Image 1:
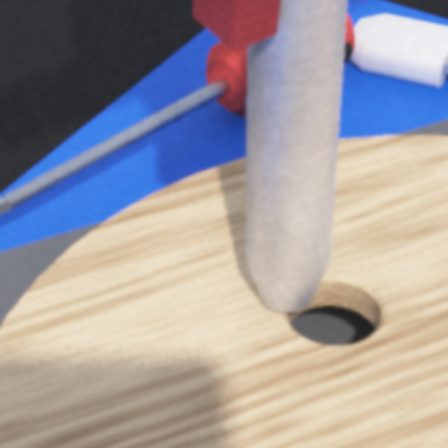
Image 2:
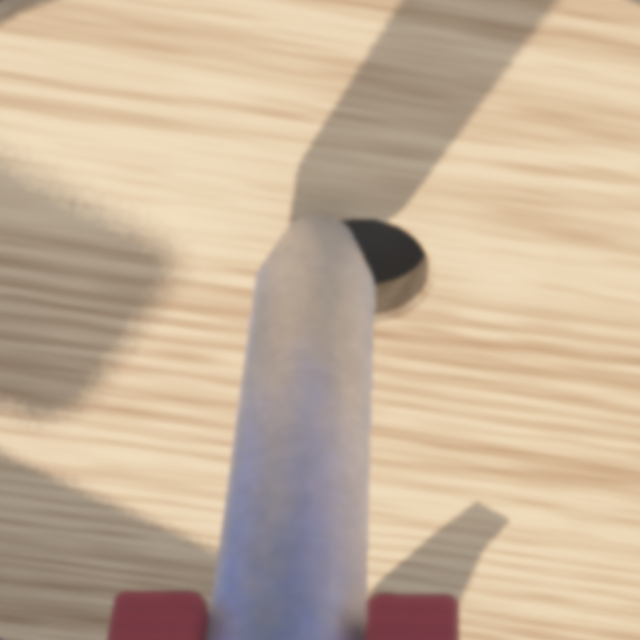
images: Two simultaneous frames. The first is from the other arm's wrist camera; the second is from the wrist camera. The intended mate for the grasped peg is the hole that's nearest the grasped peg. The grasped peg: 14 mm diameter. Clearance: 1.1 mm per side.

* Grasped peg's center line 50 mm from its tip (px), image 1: (296, 27)
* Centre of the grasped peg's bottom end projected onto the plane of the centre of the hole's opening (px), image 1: (286, 302)
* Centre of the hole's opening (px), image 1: (334, 309)
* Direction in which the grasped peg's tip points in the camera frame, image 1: [0.01, 0.75, 0.66]

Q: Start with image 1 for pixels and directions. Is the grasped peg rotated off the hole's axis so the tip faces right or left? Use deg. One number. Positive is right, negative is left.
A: 0
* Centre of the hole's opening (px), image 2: (365, 272)
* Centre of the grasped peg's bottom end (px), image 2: (318, 243)

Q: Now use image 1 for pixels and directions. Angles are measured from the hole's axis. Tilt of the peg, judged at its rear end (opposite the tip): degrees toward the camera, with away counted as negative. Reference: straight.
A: -2°

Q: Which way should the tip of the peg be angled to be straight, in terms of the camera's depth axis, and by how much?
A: Away from the camera, 2°
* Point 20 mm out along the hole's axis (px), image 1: (341, 217)
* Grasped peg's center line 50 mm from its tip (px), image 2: (291, 583)
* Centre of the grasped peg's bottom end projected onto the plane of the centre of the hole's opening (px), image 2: (319, 234)
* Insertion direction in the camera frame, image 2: [0.03, -0.64, 0.77]
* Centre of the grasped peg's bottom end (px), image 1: (286, 295)

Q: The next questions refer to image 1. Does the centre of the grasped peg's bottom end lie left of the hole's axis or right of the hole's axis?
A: Left

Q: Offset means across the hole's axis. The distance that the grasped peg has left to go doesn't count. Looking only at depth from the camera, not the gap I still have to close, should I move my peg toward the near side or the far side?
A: Toward the near side.

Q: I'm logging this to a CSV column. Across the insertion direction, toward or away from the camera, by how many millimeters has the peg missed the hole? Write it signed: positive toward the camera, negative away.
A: -0.9

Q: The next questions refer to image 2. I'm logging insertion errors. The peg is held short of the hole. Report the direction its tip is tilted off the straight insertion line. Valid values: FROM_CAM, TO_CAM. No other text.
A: FROM_CAM
